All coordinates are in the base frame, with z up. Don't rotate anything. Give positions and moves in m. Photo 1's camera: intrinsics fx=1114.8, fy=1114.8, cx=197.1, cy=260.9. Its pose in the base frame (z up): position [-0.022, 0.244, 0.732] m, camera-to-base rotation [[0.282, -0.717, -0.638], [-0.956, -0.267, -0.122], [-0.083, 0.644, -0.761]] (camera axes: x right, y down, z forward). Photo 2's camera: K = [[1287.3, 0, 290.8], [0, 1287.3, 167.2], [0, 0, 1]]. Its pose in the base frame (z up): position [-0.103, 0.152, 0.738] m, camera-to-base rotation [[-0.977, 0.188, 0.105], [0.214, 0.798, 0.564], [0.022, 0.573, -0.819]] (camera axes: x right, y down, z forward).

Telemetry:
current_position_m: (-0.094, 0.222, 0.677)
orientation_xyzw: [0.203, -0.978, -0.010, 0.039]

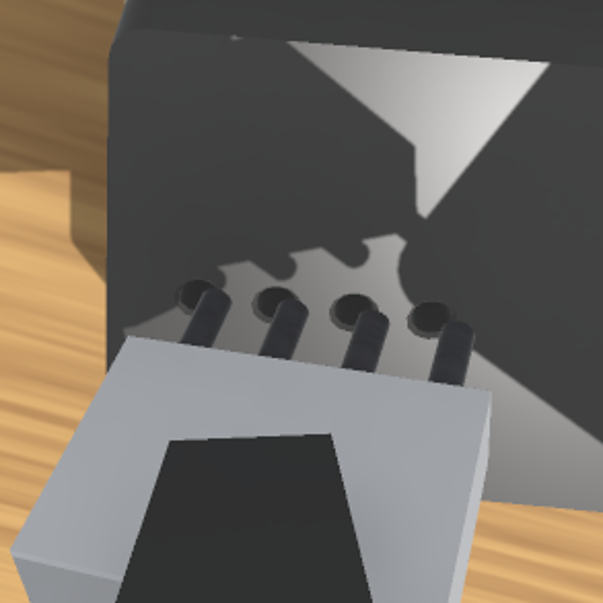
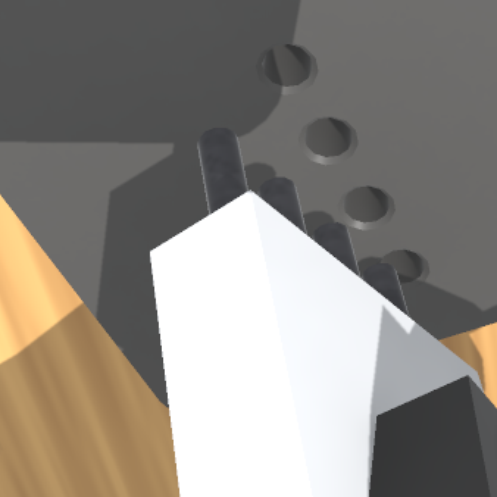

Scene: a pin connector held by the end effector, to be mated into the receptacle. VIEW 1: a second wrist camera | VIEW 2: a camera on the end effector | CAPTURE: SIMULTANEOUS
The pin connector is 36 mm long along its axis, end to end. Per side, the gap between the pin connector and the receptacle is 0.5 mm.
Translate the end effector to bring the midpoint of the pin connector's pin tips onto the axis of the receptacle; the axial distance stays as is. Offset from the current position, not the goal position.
(-0.004, 0.001, 0.000)
